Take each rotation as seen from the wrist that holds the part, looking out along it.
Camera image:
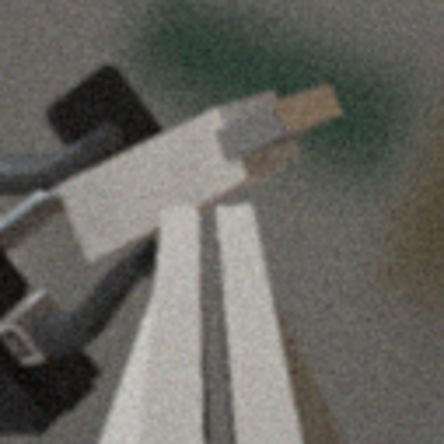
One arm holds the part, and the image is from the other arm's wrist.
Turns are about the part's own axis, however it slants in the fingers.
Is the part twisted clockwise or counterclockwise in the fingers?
counterclockwise
